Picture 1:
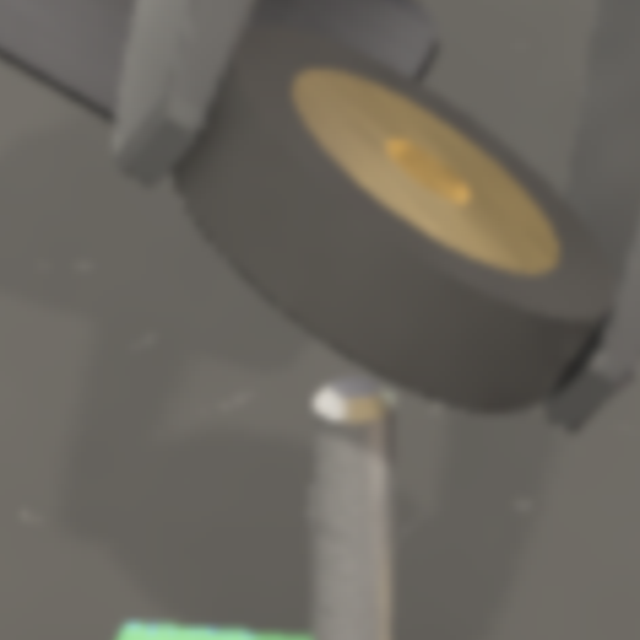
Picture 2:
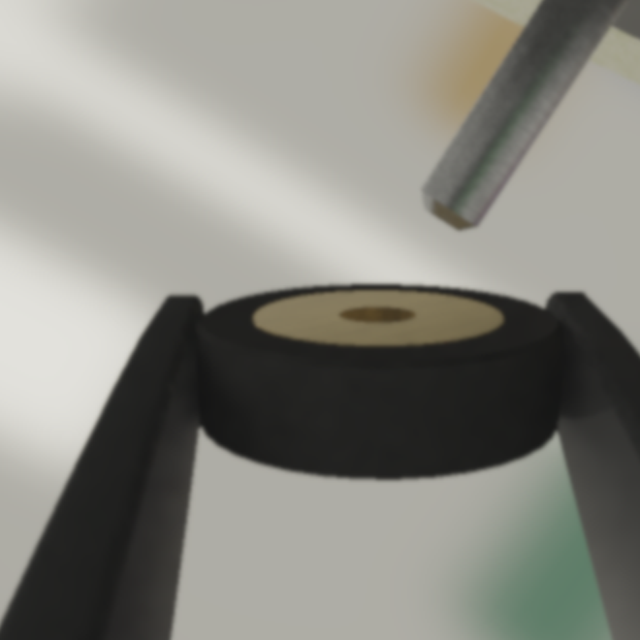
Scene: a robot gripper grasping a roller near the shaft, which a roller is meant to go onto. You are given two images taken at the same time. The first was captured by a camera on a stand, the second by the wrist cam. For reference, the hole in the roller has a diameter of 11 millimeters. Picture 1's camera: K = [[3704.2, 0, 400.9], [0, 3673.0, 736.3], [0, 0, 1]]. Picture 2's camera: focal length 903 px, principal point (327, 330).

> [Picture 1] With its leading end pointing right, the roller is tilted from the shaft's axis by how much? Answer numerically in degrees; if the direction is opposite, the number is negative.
-32

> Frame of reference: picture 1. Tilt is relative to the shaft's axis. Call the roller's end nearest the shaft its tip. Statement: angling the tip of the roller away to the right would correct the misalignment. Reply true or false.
true

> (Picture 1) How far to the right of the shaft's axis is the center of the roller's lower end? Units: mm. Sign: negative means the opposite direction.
0.1

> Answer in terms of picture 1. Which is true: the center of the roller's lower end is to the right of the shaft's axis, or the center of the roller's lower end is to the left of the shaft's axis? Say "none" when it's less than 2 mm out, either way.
none
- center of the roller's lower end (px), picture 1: (356, 269)
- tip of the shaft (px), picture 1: (354, 388)
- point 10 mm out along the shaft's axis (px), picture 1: (355, 310)
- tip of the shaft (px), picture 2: (441, 220)
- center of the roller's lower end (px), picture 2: (377, 314)
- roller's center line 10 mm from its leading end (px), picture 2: (377, 381)
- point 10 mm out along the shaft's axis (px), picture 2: (401, 281)
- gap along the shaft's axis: 16.0 mm
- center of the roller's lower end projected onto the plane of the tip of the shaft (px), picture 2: (439, 218)
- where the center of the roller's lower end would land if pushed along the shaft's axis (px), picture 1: (355, 395)
